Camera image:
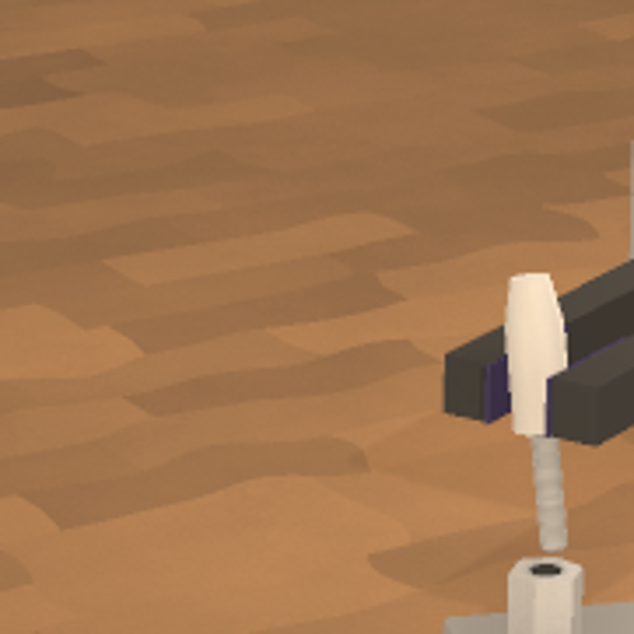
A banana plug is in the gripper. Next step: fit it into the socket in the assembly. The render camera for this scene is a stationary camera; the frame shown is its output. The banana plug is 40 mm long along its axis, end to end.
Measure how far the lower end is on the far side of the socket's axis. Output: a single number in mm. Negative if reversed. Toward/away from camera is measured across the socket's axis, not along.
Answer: 2.1
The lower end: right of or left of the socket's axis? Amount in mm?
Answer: Right, 1.2 mm
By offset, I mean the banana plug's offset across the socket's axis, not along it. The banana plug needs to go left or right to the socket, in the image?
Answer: Left
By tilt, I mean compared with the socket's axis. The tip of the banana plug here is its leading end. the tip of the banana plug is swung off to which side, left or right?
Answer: right
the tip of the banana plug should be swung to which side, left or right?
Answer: left
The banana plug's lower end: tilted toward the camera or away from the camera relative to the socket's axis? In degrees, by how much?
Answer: Toward, 9°
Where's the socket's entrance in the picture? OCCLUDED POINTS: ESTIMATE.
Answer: (546, 570)
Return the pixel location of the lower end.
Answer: (554, 550)
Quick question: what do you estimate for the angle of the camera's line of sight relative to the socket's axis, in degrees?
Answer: 68°
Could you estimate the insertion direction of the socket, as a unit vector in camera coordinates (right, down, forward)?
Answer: [-0.04, 0.98, 0.19]
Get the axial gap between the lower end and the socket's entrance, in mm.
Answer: 2.3 mm
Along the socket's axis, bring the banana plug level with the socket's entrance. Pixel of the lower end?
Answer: (554, 565)
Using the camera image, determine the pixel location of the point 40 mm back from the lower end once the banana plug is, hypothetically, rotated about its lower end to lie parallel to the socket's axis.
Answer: (562, 288)
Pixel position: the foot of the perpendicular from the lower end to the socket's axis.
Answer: (546, 555)
